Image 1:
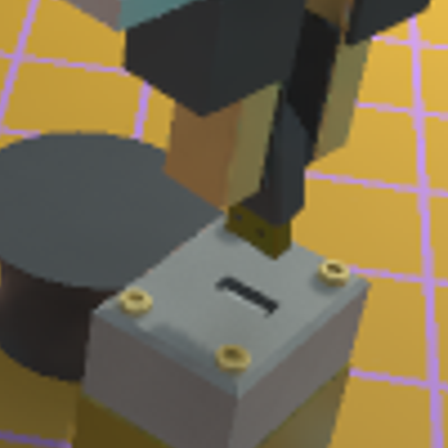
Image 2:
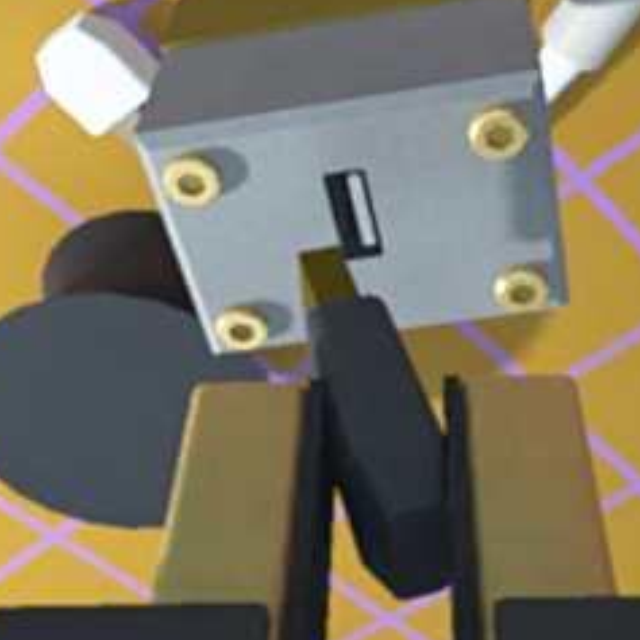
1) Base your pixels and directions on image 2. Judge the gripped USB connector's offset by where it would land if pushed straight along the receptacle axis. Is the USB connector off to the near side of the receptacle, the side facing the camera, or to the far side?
far
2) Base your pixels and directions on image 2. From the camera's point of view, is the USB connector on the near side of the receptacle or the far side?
The far side.
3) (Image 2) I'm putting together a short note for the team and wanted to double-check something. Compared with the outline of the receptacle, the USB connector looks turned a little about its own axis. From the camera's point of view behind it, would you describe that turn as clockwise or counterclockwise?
Clockwise
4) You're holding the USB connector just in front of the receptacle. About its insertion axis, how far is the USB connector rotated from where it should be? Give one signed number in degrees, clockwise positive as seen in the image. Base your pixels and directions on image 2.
+8°
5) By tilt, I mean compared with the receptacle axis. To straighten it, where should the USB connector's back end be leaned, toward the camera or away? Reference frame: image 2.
It should be leaned away from the camera.
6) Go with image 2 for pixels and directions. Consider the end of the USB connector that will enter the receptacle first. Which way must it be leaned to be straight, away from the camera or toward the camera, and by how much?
Toward the camera, 4°
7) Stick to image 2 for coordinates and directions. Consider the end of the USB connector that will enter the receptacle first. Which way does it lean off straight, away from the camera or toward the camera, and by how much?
Away from the camera, 4°
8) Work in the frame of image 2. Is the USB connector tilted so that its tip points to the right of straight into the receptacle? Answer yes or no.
no
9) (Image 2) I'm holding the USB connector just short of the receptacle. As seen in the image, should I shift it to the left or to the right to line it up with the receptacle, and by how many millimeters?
To the right, 2.8 mm
